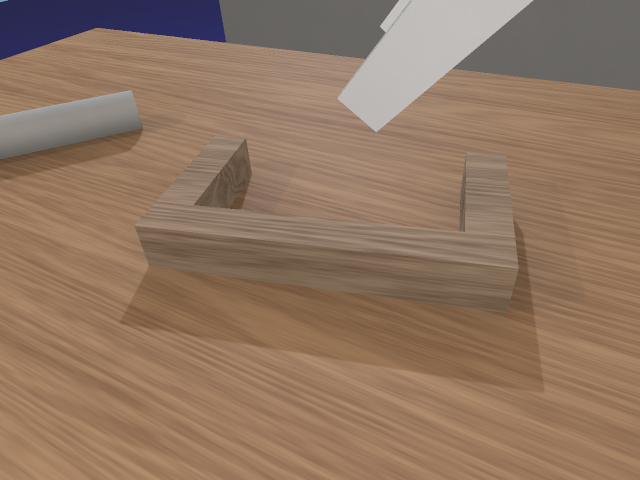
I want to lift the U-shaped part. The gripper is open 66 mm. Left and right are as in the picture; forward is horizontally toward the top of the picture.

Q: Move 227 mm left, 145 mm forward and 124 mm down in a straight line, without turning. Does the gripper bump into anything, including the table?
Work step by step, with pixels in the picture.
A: Path of the gripper's tip: (379, 69) to (49, 187)
Height above the table: 96 mm to -28 mm
After 219 mm, a finger hits the table at (71, 206).
Answer: Yes.
